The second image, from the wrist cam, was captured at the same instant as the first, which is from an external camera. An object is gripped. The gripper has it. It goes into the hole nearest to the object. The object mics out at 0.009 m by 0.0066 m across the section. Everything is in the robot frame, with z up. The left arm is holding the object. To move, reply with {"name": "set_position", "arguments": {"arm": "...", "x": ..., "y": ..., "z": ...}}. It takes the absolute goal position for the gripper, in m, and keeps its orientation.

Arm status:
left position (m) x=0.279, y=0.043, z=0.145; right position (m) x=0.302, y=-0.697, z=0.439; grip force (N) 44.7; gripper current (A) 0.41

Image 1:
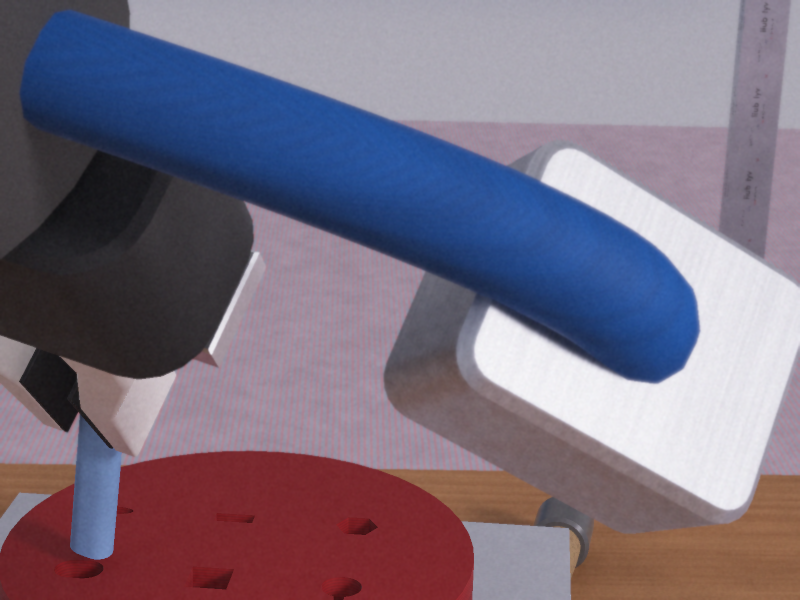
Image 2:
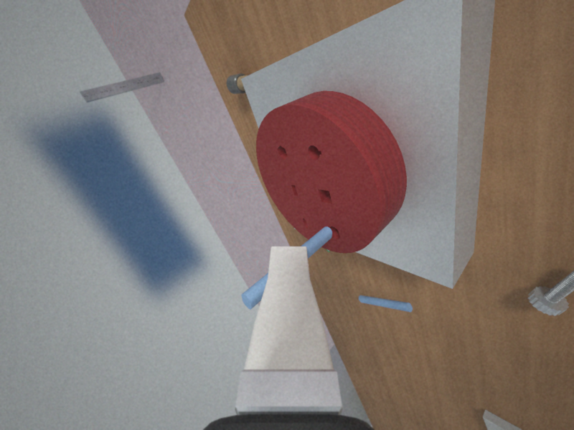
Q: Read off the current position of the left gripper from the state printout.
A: x=0.279, y=0.043, z=0.145
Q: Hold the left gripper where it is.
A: {"name": "set_position", "arguments": {"arm": "left", "x": 0.279, "y": 0.043, "z": 0.145}}
